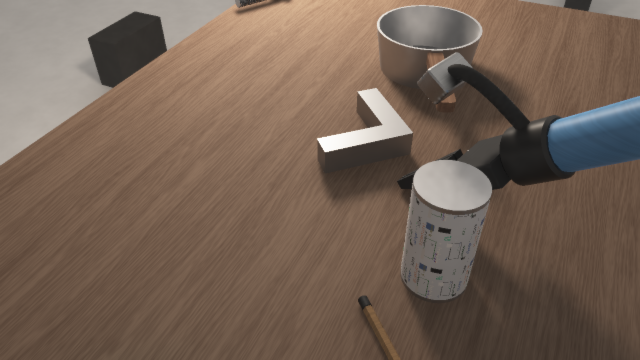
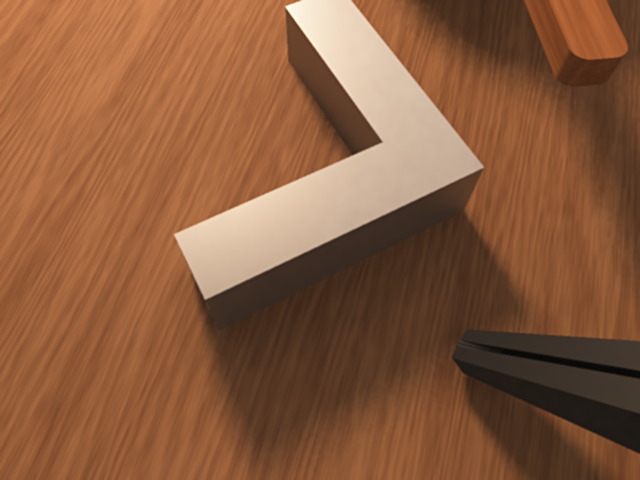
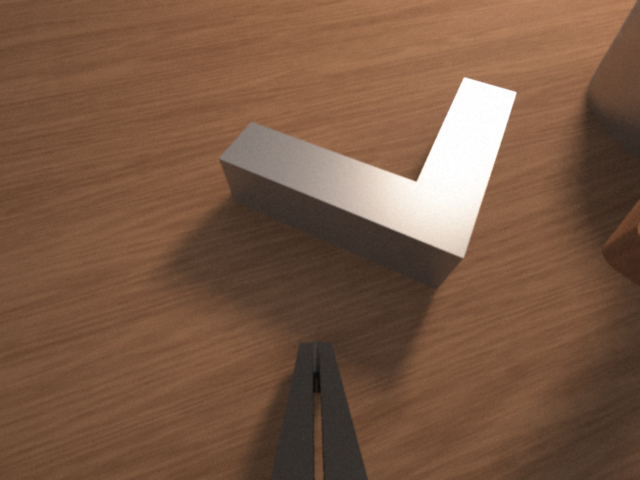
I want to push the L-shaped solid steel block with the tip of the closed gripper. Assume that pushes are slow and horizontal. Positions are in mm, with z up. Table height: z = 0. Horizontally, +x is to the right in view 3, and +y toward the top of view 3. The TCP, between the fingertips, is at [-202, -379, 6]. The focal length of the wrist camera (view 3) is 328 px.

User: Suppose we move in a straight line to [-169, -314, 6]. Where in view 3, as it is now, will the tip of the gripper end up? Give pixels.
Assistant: [379, 221]

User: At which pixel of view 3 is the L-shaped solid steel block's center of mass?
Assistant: [393, 182]

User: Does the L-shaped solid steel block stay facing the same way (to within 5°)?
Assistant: Yes.
